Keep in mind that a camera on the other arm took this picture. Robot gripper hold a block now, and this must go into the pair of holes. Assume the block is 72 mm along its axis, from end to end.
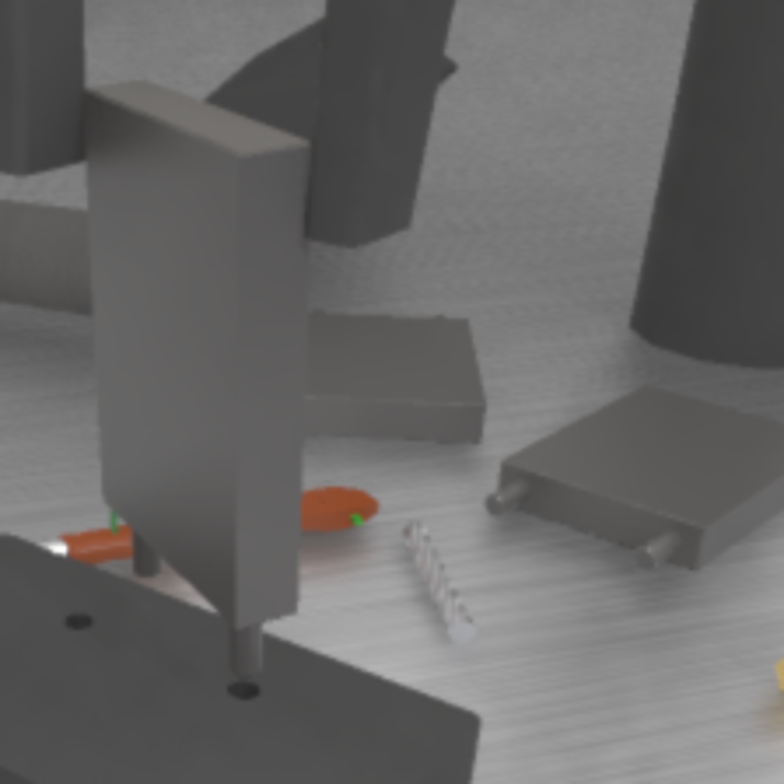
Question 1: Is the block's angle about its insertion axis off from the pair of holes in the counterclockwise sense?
No.
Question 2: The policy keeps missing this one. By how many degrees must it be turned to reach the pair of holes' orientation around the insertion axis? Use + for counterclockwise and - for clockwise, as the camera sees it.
27°
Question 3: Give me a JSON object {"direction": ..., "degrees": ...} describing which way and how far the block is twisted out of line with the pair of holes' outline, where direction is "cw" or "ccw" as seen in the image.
{"direction": "cw", "degrees": 27}
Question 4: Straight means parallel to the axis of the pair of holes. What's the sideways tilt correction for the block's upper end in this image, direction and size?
Right, 2°
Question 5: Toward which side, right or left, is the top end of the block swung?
left
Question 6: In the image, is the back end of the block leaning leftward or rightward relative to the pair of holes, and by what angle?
Leftward, 2°
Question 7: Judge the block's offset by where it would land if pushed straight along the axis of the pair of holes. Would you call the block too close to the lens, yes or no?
Yes
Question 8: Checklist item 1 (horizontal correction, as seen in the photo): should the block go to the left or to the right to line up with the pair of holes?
Left
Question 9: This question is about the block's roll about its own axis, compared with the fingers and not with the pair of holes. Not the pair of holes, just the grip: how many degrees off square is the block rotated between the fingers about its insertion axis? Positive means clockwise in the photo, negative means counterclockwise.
27°
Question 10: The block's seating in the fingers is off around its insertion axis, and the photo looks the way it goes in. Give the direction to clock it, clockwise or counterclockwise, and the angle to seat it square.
counterclockwise, 27°
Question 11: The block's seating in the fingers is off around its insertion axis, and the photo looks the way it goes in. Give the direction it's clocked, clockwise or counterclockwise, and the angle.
clockwise, 27°
